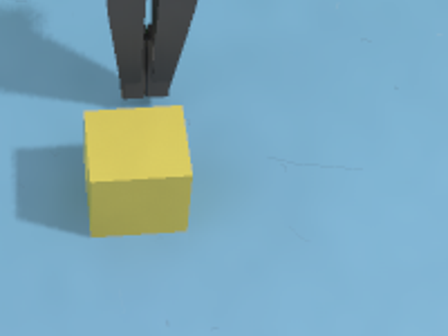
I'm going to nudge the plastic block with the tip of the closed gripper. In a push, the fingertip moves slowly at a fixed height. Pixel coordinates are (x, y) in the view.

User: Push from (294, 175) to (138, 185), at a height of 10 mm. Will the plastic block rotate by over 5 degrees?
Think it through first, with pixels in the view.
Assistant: In the view, it goes mostly left.
The center of mass is at (136, 172). Projected to the push's height, it's at (135, 185).
The push's line passes through the center of mass.
Pushing left, through the center of mass, slides it with almost no turn.
Answer: No
